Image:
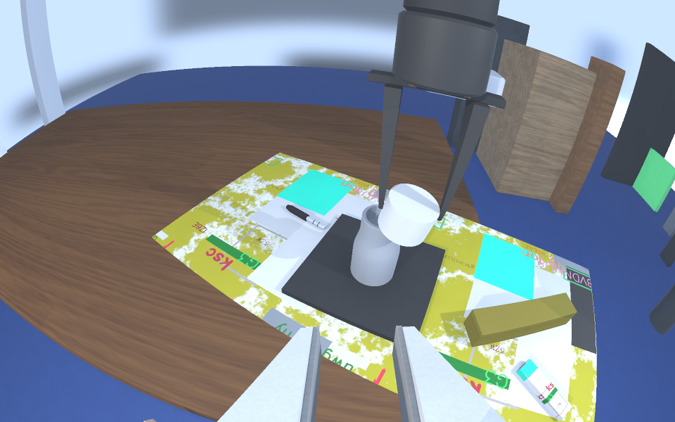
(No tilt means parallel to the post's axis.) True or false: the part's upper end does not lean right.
false
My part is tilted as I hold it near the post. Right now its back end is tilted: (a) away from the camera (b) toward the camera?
b
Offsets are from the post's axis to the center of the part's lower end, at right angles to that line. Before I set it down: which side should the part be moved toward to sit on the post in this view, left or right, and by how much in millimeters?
Left, 19 millimeters
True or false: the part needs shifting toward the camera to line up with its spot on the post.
False
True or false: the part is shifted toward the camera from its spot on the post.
True
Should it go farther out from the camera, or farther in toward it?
Farther out from the camera, 17 mm.
